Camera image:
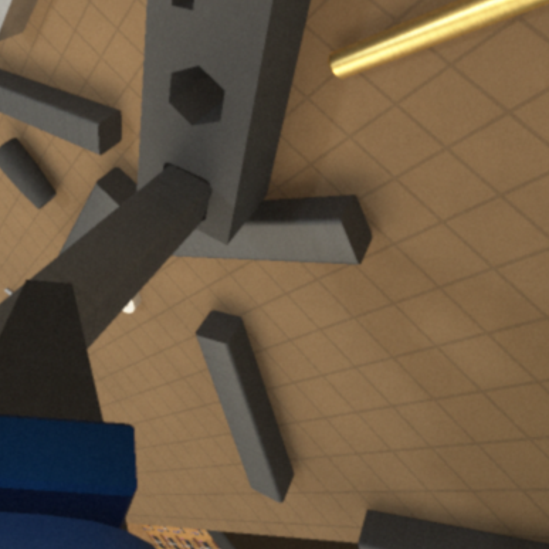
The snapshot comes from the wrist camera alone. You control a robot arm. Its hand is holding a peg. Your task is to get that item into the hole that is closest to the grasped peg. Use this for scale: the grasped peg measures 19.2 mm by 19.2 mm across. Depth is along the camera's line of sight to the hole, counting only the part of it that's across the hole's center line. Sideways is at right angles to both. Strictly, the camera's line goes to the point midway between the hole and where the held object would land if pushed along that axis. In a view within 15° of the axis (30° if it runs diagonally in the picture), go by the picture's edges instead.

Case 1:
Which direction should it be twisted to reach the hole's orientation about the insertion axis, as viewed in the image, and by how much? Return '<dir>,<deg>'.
counterclockwise,7.0
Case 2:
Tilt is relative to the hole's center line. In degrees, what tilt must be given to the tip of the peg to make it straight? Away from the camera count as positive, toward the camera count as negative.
-6.8°
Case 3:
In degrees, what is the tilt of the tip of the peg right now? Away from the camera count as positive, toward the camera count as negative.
+6.8°
